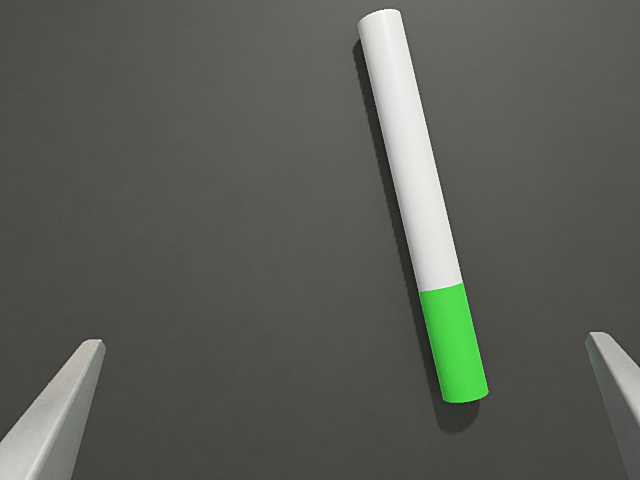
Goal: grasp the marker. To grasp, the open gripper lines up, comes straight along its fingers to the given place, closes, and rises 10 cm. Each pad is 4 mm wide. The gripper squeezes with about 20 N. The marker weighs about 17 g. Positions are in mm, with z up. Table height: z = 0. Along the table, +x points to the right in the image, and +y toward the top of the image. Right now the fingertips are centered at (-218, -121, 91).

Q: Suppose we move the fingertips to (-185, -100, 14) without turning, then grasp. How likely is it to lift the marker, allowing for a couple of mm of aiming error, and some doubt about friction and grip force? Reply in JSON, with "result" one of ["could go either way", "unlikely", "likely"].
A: {"result": "unlikely"}

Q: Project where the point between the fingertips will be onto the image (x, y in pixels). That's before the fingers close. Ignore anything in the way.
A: (433, 247)

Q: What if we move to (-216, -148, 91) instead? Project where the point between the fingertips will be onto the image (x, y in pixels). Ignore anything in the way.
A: (348, 471)

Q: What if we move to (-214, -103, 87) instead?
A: (360, 257)

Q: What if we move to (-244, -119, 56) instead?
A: (248, 312)

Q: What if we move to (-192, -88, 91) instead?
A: (465, 189)

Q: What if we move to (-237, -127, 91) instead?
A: (252, 372)

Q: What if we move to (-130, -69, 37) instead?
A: (627, 147)

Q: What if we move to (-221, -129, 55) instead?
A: (329, 349)

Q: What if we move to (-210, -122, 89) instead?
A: (379, 345)
